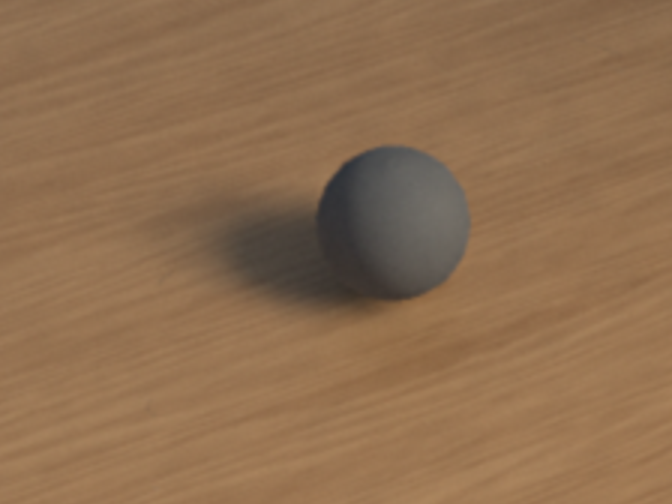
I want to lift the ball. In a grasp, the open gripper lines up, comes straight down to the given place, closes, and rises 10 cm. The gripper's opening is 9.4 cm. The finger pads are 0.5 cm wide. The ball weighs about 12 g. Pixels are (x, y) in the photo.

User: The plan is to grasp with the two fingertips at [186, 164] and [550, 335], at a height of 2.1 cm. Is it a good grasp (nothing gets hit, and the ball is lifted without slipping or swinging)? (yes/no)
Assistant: no
